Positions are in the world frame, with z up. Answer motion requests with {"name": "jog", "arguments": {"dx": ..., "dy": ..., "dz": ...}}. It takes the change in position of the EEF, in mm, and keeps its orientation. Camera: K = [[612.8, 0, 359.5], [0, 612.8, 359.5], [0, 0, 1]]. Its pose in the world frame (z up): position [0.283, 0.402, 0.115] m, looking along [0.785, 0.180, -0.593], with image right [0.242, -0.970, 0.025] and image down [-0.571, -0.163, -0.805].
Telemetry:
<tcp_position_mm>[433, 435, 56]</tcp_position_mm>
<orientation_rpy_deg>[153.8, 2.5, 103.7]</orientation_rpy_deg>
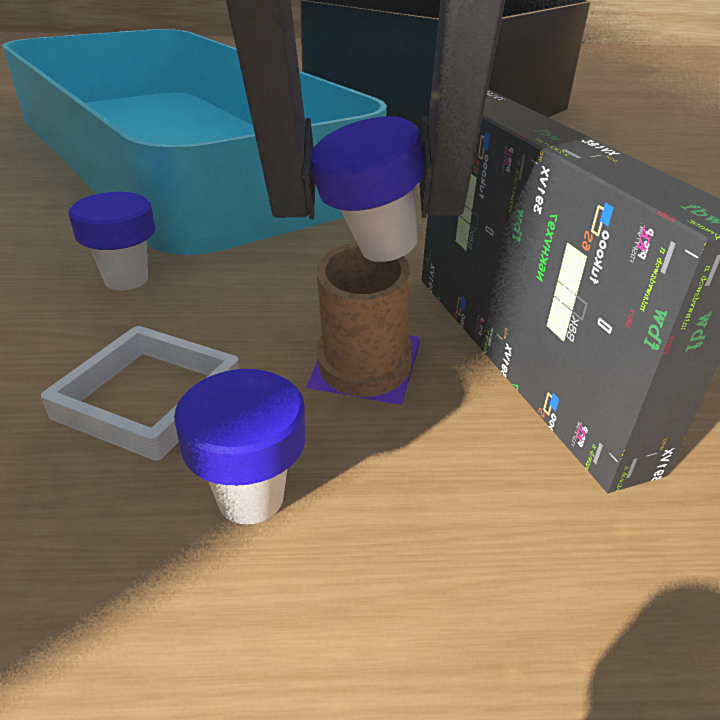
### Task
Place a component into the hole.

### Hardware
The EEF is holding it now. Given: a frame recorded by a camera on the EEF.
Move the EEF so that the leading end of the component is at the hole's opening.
{"name": "jog", "arguments": {"dx": -8, "dy": 5, "dz": -5}}
